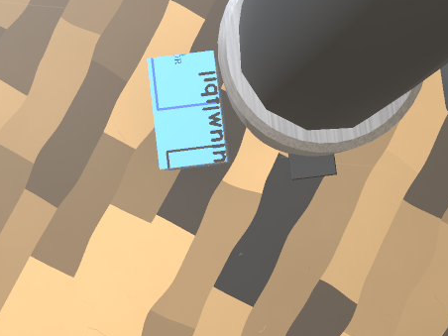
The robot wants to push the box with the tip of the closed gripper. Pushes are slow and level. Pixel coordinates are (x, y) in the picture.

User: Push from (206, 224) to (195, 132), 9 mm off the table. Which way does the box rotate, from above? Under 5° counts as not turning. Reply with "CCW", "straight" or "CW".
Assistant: straight
